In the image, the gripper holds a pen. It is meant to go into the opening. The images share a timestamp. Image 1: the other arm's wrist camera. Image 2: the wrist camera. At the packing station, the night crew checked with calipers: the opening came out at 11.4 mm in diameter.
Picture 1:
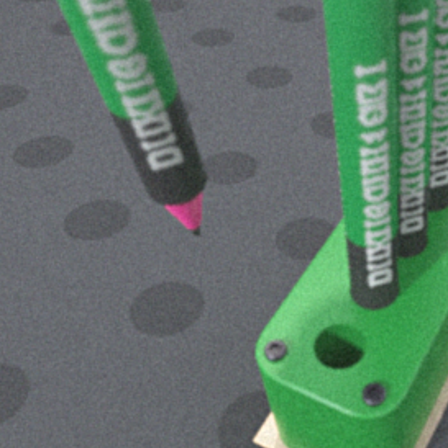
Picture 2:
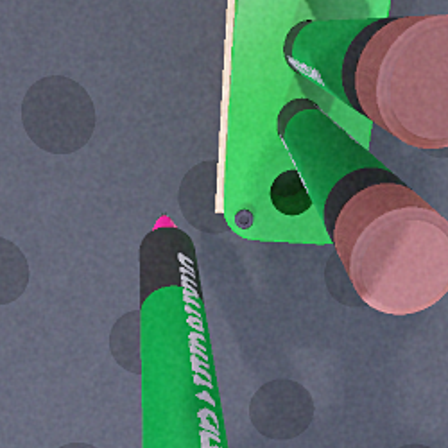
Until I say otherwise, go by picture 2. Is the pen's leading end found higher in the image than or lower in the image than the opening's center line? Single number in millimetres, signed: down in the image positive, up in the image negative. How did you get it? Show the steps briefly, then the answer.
Leading end at (163, 214), opening at (292, 192)
Gap along the axis ≈ 23.5 mm
Pushed straight in, it lands at (171, 191)
Its miss has a component of 1.1 px up in the image
Scale that way ≈ 4.07 px/mm
Offset = 1.1 / 4.07 = 0.3 mm
=> -0.3
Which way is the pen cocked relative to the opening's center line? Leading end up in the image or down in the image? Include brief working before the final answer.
Leading end at (163, 214)
50 mm back along its center line: (174, 335)
If it were straight, that would be at (138, 292)
The difference has a component of 44.9 px down in the image
At about 5.91 px/mm, that's 44.9 / 5.91 = 7.6 mm
Its rear end leans asin(7.6 / 50) = 9° that way, so its leading end points up in the image
=> up
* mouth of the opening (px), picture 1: (340, 345)
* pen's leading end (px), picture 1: (197, 234)
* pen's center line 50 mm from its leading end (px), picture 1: (129, 61)
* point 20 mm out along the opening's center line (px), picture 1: (333, 290)
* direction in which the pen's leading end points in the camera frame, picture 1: [-0.01, 0.57, 0.82]
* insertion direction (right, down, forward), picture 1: [0.03, 0.71, 0.71]
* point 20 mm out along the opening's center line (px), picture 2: (300, 212)
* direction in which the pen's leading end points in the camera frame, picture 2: [-0.11, -0.58, 0.81]
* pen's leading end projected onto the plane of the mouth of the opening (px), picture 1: (219, 301)
